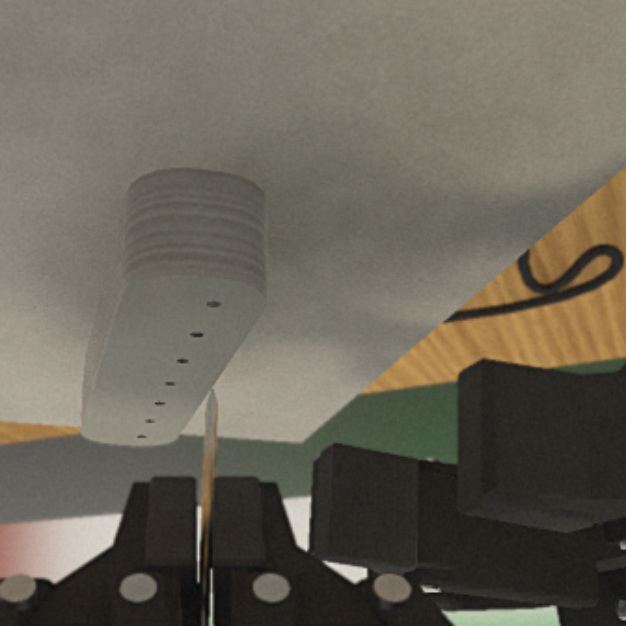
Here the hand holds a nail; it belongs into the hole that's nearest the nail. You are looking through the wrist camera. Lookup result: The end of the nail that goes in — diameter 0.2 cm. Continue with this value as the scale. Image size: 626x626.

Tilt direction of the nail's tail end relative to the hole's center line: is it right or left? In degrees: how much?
Left, 1°
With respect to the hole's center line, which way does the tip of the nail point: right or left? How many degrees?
Right, 1°
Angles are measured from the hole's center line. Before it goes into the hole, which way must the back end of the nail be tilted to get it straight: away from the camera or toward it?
The back end must be tilted 2° away from the camera.
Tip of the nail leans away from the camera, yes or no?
Yes
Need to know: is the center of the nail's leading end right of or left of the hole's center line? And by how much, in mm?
0.0 mm
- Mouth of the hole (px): [213, 304]
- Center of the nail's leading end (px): [212, 388]
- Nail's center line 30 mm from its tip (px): [204, 574]
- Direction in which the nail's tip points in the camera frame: [0.04, -0.93, 0.36]
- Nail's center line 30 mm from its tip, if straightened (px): [210, 576]
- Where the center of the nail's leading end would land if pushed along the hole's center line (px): [213, 306]
